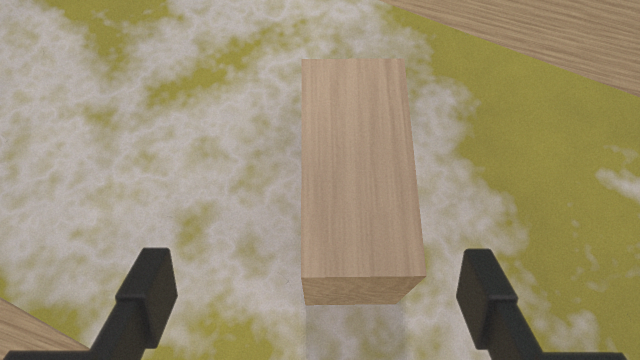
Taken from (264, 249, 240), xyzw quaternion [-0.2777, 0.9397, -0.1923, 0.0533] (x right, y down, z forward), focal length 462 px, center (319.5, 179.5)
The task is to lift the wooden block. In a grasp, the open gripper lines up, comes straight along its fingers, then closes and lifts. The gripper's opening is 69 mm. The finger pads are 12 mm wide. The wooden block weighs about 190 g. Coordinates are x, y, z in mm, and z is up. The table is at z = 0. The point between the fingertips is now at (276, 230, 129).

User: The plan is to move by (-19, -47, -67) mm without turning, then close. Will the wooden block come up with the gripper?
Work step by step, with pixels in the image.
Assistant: Open fingertips: (333, 235) and (505, 235)
Their height above the table: 61 mm
Way in: a finger hits the wooden block at (318, 276).
Answer: No.

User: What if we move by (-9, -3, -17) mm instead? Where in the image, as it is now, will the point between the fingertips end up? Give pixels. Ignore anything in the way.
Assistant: (350, 292)

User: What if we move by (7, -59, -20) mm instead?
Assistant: (397, 124)

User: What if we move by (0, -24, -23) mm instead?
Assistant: (359, 223)

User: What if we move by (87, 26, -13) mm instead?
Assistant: (16, 192)

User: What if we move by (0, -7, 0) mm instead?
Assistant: (332, 248)

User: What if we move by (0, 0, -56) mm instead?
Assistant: (316, 306)

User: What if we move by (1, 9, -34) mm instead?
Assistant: (299, 319)
